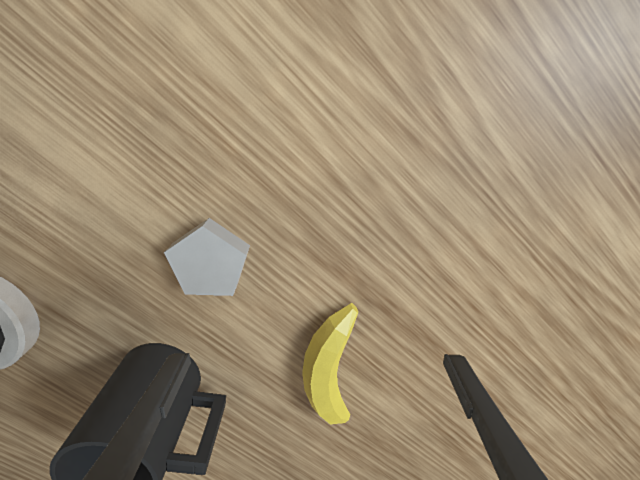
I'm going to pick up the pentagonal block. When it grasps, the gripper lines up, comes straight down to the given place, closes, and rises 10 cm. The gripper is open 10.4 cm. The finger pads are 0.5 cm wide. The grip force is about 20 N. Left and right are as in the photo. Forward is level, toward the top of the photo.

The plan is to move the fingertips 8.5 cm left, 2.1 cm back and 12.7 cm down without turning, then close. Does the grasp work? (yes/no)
yes

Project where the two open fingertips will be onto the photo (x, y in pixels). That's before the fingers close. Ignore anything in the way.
(135, 264) and (273, 265)
